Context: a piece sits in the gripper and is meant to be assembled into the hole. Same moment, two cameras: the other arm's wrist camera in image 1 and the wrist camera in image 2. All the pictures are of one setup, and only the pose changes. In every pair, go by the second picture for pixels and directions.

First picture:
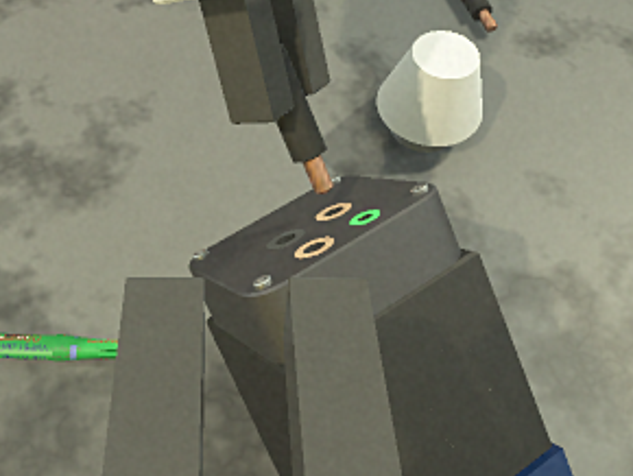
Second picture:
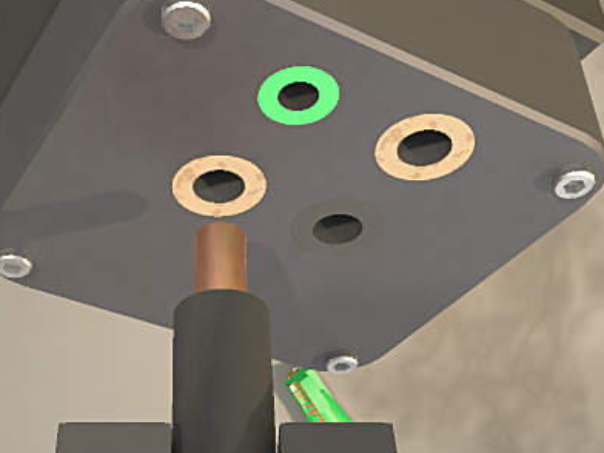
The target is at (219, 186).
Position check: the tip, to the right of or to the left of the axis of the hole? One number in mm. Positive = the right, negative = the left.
0.0

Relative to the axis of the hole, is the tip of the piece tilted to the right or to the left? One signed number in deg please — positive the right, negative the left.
0

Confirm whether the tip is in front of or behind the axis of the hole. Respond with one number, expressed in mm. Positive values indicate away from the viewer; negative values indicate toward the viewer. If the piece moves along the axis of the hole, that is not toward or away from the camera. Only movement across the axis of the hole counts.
0.0
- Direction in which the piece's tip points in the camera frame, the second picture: [0.00, -0.81, 0.58]

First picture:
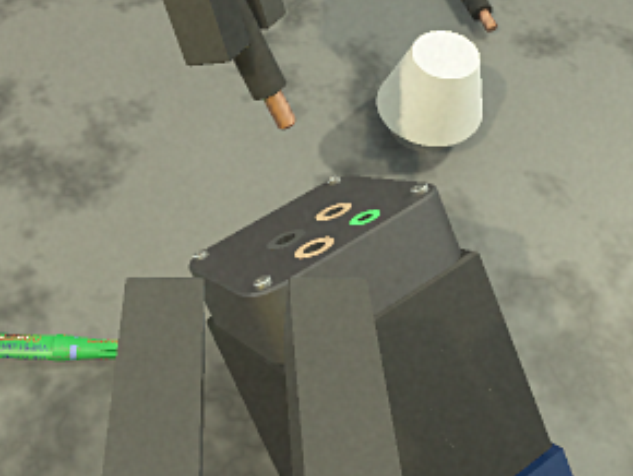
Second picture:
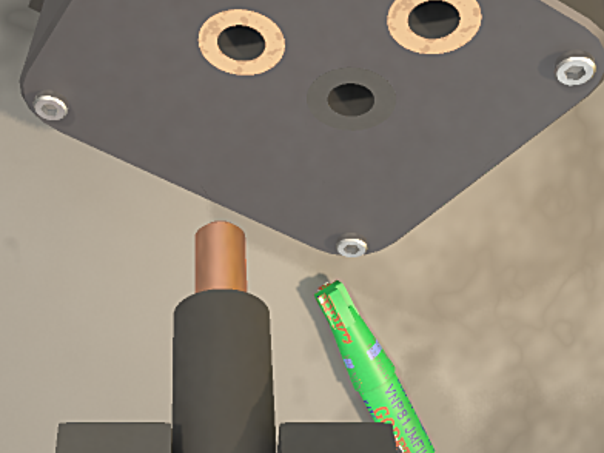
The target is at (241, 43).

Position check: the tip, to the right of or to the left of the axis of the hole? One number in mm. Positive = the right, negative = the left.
0.9

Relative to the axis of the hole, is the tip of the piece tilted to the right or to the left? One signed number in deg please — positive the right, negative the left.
-8

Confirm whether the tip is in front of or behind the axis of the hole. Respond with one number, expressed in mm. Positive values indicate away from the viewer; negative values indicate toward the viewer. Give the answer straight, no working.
2.3
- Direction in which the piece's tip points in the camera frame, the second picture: [0.00, -0.81, 0.58]

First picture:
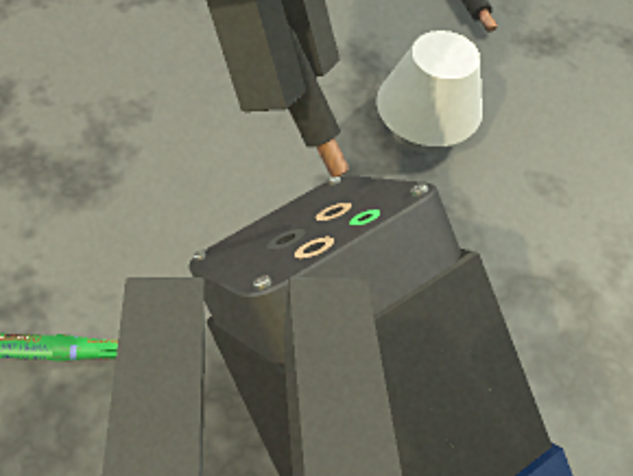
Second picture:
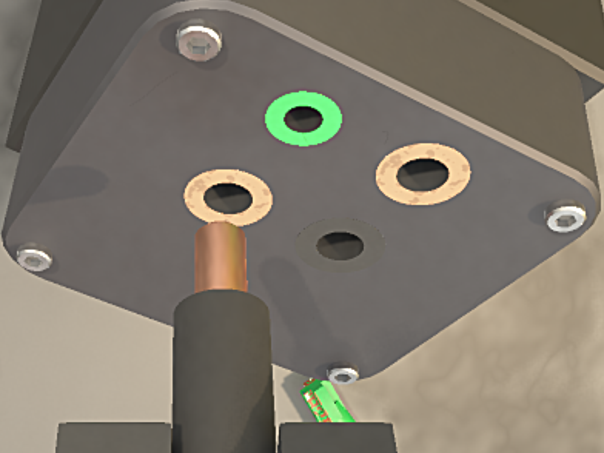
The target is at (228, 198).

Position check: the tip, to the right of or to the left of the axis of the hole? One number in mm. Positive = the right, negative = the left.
-0.6

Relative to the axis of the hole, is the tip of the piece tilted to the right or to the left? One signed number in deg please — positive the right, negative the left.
-5

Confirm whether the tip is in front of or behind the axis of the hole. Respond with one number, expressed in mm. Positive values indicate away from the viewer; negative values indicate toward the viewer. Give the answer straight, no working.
-6.6
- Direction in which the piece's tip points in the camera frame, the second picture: [0.00, -0.81, 0.58]
